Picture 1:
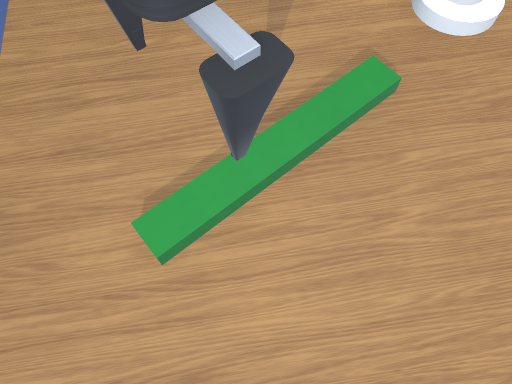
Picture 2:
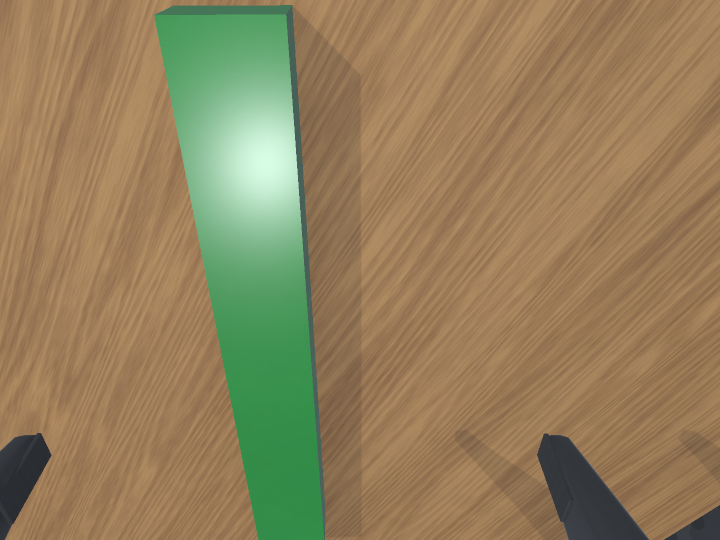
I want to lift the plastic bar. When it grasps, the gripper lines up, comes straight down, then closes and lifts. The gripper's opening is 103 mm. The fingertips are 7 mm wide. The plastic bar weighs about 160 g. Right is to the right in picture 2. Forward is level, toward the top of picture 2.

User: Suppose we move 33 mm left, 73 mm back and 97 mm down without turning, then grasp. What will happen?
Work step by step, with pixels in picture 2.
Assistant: Open fingertips: [133, 368] and [368, 368]
Their height above the table: 6 mm
Way in: clear.
The fingers overlap it by 12 mm from their tips.
Width at the pads: 35 mm
Once gripped, the pads press on it head-on.
Weight: about 160 g
Center of mass: [271, 356], 10 mm horizontally from the middle of where it's gripped
The pads can hold that.
Answer: It's held firmly, and lifts cleanly.
